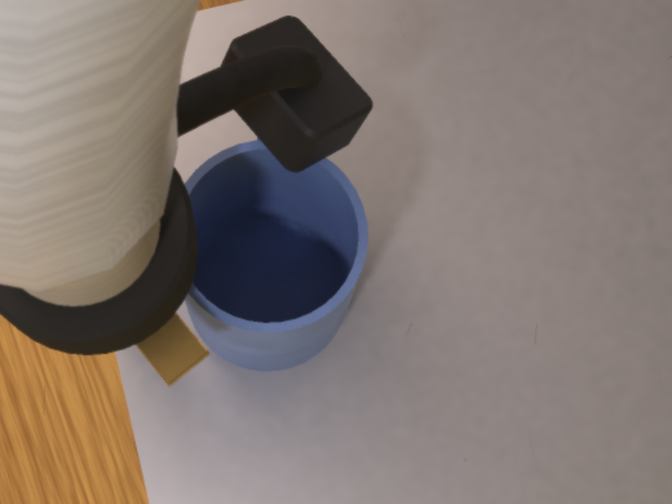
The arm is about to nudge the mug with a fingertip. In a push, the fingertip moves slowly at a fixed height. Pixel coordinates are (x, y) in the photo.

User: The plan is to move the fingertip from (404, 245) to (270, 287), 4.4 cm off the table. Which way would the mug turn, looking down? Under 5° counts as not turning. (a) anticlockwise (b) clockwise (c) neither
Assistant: b

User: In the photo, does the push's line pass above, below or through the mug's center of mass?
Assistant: Below it

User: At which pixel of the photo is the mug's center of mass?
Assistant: (268, 253)

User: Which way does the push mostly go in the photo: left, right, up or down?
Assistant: left
